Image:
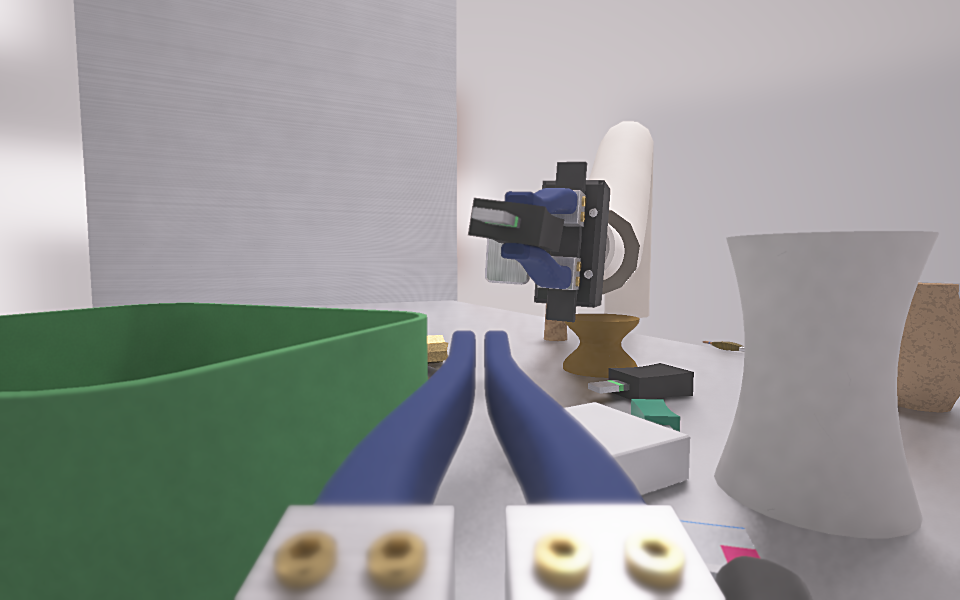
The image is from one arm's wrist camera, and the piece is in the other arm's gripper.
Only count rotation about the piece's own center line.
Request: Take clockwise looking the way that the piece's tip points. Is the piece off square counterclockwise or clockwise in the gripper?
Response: counterclockwise

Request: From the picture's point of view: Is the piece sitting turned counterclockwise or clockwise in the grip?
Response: clockwise

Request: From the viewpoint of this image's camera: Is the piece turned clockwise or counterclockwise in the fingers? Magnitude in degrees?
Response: 6° clockwise

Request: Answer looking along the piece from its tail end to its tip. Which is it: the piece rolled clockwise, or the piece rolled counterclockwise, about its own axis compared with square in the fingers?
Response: counterclockwise
